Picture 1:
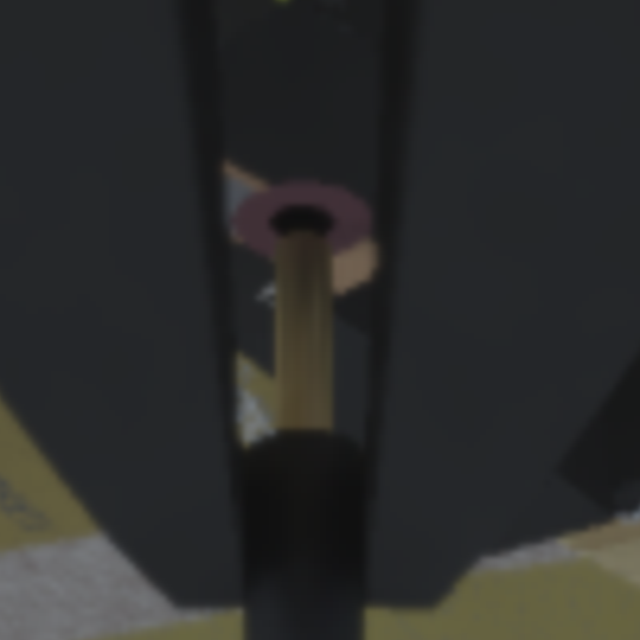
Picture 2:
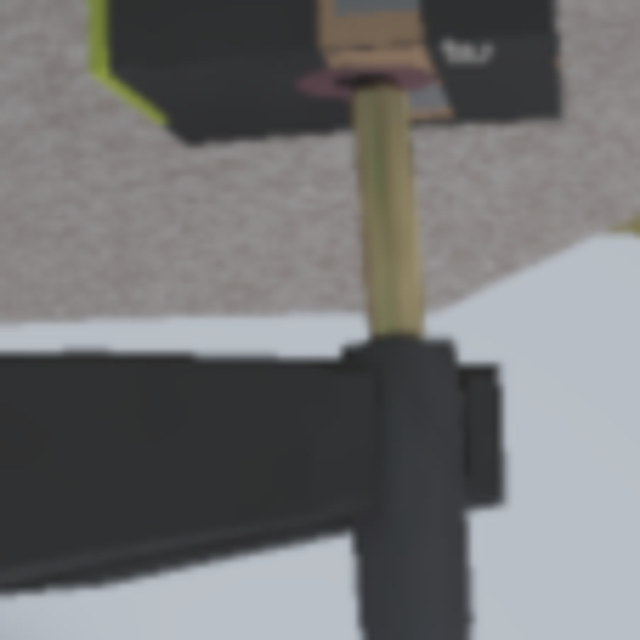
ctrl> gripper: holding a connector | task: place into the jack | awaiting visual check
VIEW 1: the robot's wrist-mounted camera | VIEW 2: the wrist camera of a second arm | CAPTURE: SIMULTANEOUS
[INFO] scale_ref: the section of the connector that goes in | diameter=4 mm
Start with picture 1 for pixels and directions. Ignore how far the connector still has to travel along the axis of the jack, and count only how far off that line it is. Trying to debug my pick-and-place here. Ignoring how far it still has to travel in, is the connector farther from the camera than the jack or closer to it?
Farther

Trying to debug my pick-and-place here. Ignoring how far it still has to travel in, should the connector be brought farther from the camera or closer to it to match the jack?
Closer

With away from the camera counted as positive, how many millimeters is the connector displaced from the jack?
1.3 mm

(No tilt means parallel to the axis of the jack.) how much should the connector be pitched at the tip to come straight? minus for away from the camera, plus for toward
-1.8°
